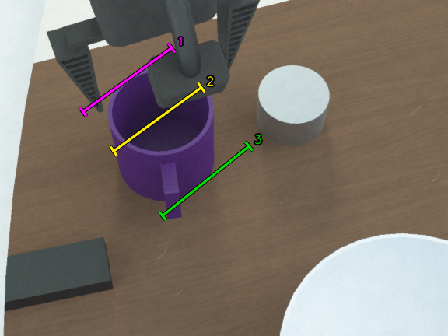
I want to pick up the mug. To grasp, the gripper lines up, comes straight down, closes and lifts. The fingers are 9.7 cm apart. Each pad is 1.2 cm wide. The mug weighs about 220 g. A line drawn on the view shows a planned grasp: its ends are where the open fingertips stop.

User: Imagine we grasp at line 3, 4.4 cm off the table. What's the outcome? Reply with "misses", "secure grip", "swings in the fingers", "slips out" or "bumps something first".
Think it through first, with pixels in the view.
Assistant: Open fingertips: (162, 215) and (248, 146)
Way in: clear.
The fingers overlap it by 2.2 cm from their tips.
Width at the pads: 1.4 cm
Once gripped, the pads press on it head-on.
Weight: about 220 g
Center of mass: (164, 145), 6.2 cm horizontally from the middle of where it's gripped
The pads can hold that.
Answer: secure grip
